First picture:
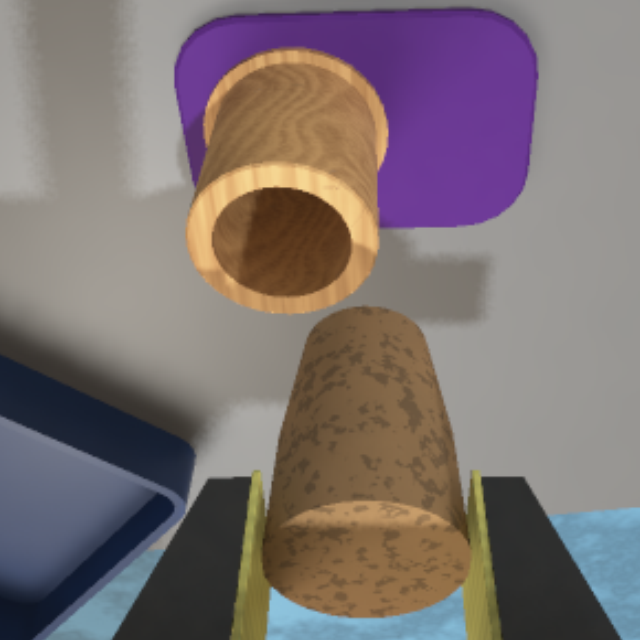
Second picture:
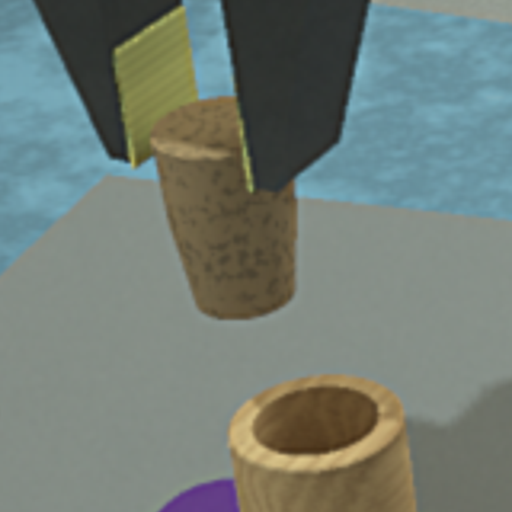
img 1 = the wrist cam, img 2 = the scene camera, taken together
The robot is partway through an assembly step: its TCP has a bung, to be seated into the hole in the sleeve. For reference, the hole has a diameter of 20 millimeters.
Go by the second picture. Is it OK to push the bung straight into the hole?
Not yet. Shift the bung 7.9 mm right and 9.3 mm towards the camera. Then slide it straight in.
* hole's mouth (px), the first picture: [282, 244]
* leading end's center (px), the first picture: [366, 351]
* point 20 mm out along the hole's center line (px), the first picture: [269, 344]
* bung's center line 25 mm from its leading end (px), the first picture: [366, 526]
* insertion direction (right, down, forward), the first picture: [-0.01, -0.61, 0.79]
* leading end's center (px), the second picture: [245, 294]
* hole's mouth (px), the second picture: [315, 420]
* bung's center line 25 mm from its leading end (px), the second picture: [223, 151]
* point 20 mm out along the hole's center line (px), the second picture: [300, 310]
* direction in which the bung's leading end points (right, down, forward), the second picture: [0.07, 0.88, 0.47]
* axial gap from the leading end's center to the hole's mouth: 18.8 mm
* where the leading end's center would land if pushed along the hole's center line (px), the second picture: [261, 397]
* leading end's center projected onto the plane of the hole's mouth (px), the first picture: [366, 258]
